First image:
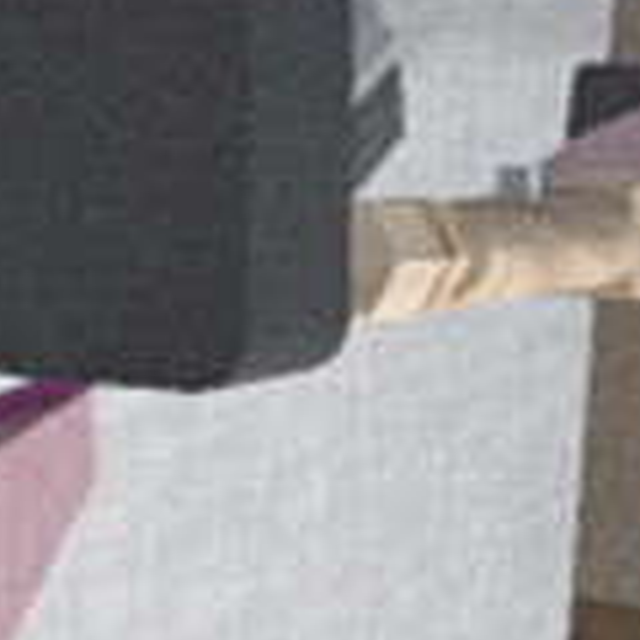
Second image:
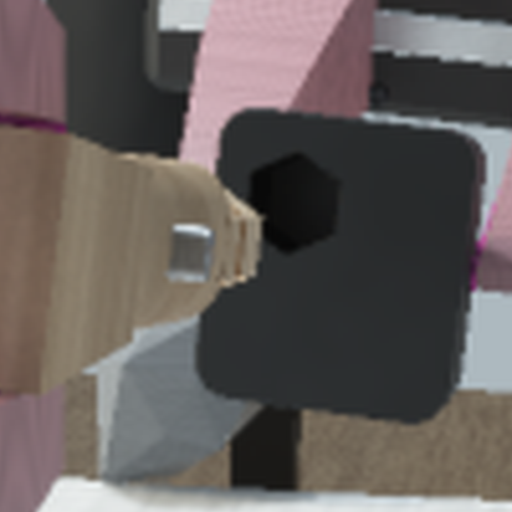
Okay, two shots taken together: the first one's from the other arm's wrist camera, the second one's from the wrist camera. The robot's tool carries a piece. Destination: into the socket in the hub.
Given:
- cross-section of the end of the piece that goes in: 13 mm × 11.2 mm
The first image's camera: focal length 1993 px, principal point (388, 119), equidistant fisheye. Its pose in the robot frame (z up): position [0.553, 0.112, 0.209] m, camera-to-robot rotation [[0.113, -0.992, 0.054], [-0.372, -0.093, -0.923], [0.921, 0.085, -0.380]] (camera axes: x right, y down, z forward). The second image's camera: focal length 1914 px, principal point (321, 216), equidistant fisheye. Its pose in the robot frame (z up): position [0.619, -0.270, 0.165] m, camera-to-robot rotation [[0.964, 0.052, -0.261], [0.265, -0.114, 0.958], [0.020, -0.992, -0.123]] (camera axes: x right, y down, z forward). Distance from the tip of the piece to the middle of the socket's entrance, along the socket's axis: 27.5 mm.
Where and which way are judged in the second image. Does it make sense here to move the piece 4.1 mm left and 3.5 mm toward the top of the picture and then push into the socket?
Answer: No. That move goes the wrong way. Tilt the piece's tail end 2° toward the bottom of the picture, pivoting on its leading end. Shift the piece 4.1 mm right and 3.5 mm toward the top of the picture. Then slide it straight in.
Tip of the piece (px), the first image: (343, 260)
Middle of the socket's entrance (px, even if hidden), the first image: (225, 235)
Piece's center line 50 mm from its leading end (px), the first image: (560, 242)
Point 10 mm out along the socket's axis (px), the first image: (287, 230)
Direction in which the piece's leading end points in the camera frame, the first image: [-0.49, -0.02, -0.87]
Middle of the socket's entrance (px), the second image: (292, 203)
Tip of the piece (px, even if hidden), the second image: (213, 240)
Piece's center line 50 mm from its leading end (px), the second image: (83, 245)
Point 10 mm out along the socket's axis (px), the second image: (277, 205)
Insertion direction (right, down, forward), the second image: [0.17, -0.03, 0.98]
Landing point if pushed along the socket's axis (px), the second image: (261, 230)
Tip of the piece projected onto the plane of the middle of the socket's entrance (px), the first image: (184, 278)
